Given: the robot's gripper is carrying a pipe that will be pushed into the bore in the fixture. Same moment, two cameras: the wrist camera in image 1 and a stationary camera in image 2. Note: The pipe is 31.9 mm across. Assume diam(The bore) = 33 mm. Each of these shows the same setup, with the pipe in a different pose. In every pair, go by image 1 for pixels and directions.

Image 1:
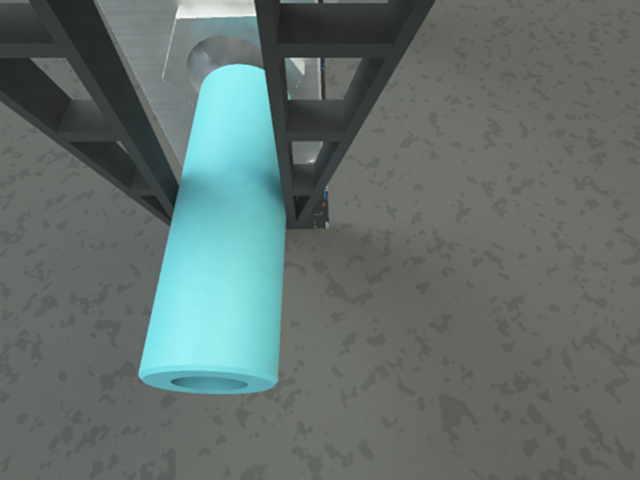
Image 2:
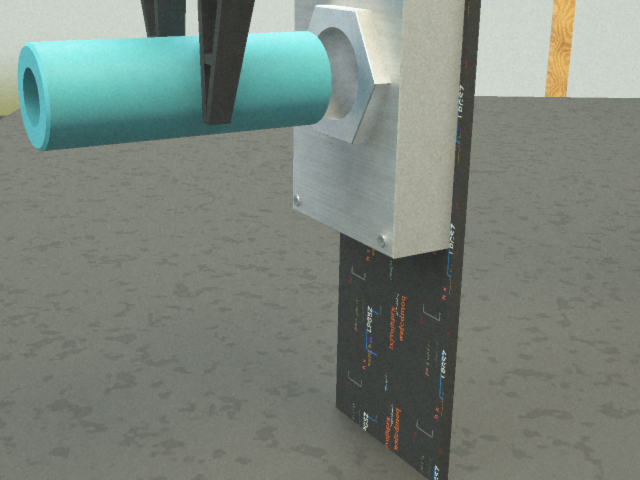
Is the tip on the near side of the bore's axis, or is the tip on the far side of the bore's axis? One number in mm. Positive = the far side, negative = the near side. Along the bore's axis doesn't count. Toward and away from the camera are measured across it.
-2.2
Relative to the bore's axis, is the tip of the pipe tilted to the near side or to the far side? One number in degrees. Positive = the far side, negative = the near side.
0.0
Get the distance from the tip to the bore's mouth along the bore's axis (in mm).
14.7 mm

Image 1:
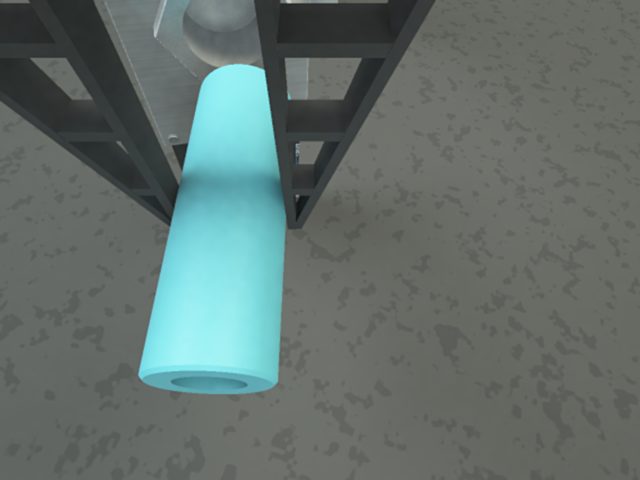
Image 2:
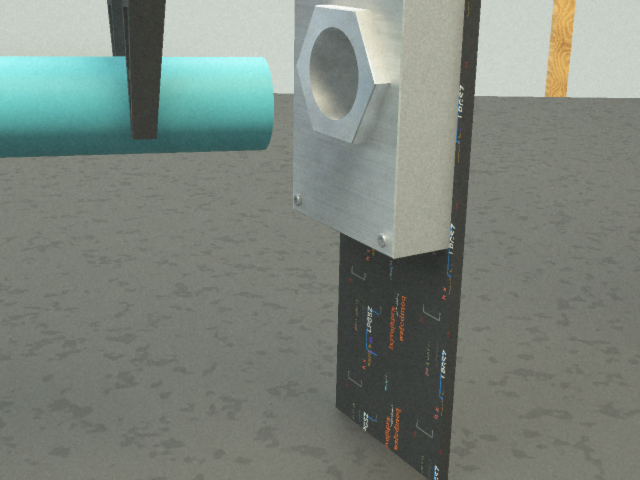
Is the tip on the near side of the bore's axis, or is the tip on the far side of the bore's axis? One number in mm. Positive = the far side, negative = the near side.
+8.5
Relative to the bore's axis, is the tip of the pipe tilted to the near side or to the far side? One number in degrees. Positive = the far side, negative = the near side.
+2.1
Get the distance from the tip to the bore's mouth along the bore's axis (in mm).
29.2 mm

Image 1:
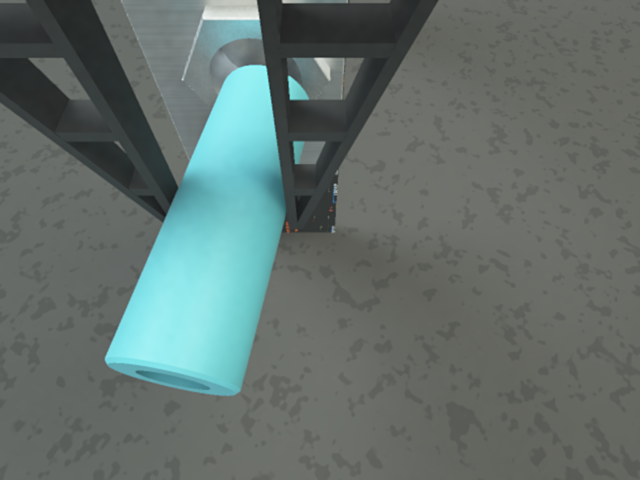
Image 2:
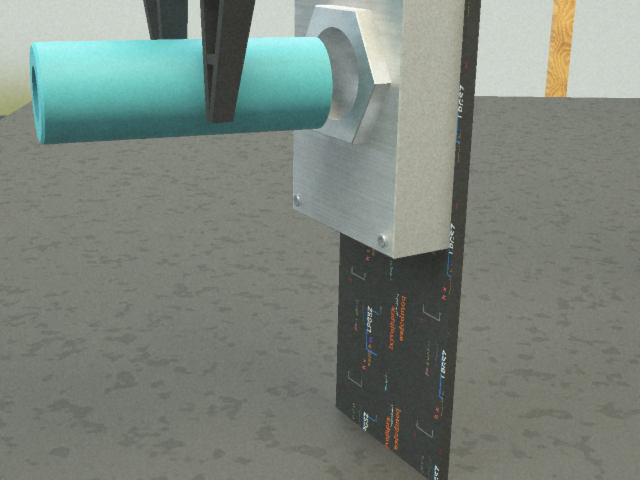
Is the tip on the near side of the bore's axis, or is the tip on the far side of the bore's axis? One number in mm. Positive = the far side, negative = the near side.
+1.1
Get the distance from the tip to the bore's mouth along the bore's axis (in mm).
10.1 mm

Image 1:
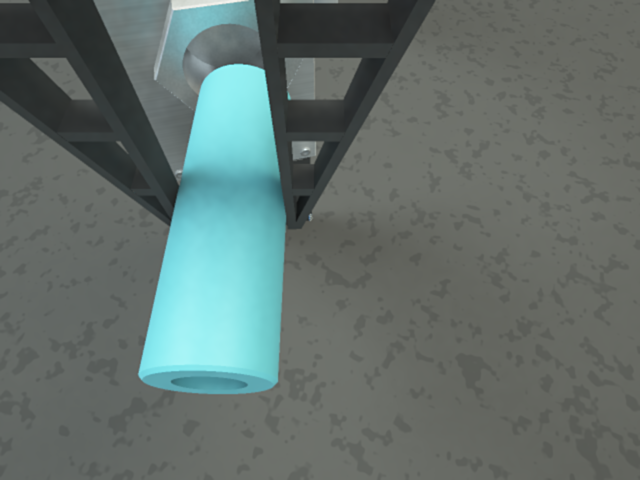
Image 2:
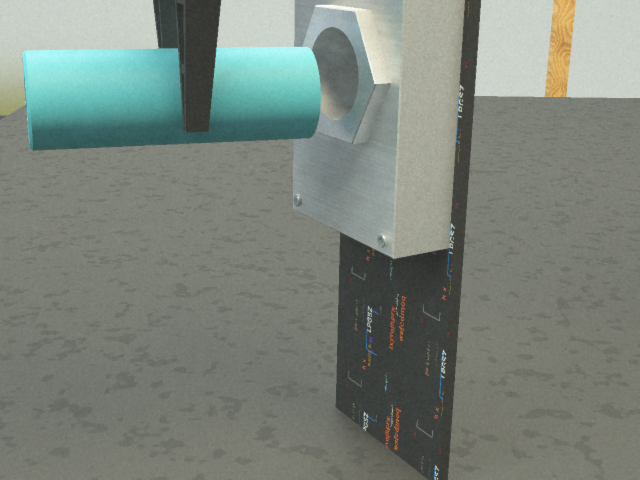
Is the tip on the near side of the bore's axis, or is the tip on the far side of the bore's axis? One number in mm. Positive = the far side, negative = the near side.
+5.5
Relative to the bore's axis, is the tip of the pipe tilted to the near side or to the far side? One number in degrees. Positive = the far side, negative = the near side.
+0.2
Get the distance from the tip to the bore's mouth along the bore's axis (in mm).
12.5 mm

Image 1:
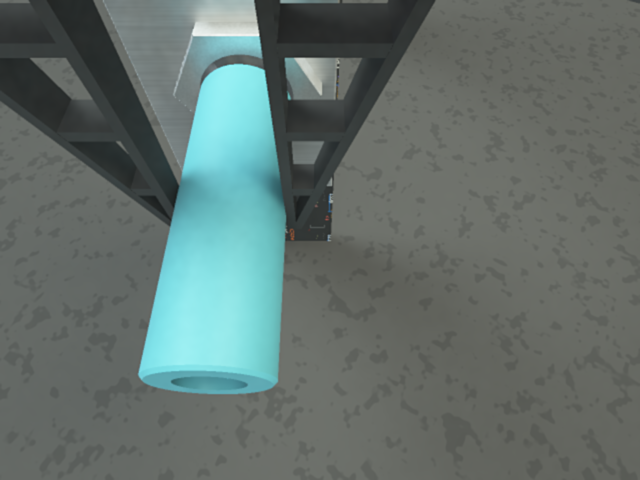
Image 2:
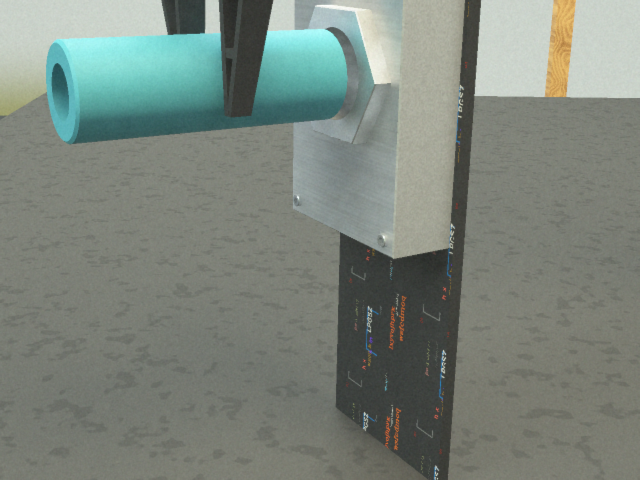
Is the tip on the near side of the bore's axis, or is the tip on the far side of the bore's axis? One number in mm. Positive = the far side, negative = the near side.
0.0
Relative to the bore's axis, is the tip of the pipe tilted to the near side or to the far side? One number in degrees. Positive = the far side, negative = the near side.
0.0
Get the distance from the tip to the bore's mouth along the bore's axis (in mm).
4.3 mm

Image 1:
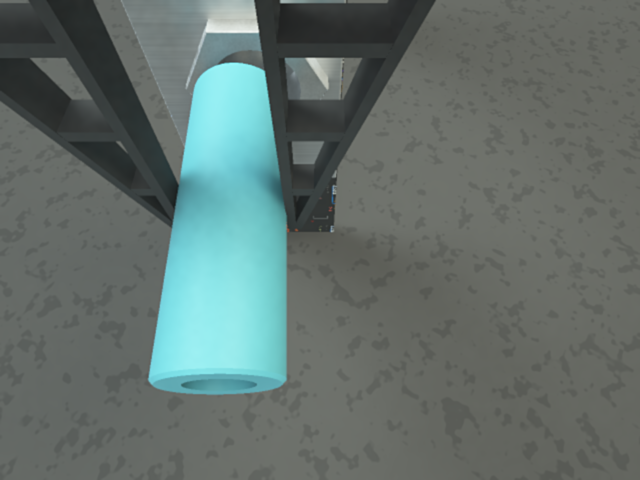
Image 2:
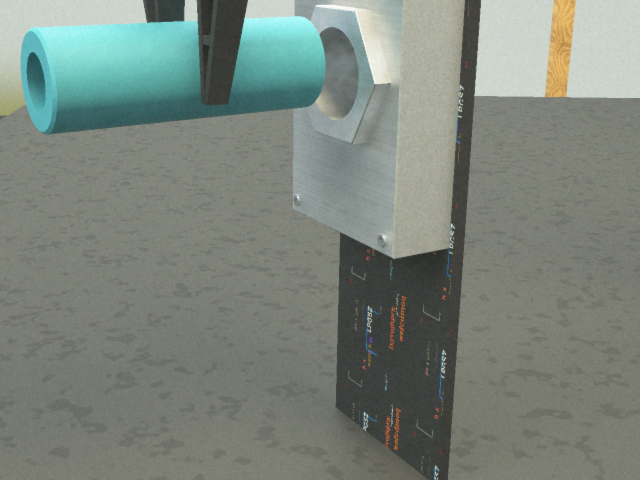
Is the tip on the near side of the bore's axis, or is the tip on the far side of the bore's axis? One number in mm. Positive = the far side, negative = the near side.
-3.1
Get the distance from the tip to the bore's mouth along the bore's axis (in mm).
11.3 mm
